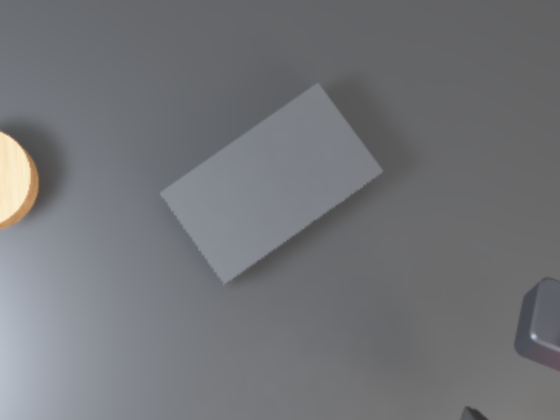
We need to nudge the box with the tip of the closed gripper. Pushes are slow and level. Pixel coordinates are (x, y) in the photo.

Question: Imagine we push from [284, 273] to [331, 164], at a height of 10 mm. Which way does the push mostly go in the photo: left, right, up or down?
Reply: up

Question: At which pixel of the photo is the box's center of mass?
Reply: [270, 184]

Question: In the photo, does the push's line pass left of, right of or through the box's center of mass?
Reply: Right of it

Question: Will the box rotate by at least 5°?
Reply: Yes.
